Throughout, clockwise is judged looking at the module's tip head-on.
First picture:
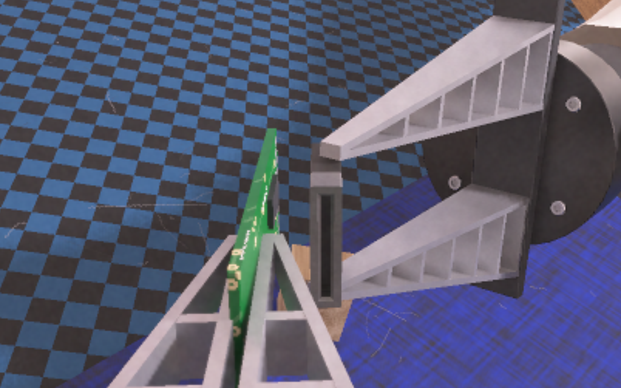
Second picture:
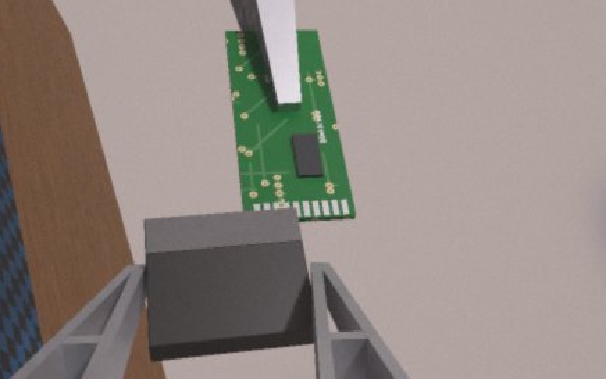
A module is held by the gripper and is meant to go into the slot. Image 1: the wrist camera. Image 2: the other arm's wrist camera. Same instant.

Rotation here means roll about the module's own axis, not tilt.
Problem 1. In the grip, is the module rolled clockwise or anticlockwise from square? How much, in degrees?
0.0 degrees
